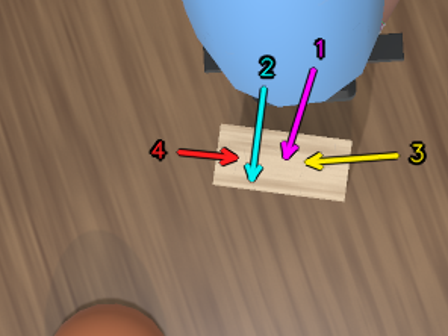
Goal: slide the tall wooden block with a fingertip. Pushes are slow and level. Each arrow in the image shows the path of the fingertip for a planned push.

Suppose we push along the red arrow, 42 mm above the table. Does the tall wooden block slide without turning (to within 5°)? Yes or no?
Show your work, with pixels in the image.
The push goes from [179, 152] to [234, 157].
In the image, it goes mostly right.
The center of mass is at [287, 163].
The push's line passes through the center of mass.
Pushing right, through the center of mass, slides it with almost no turn.
Answer: Yes
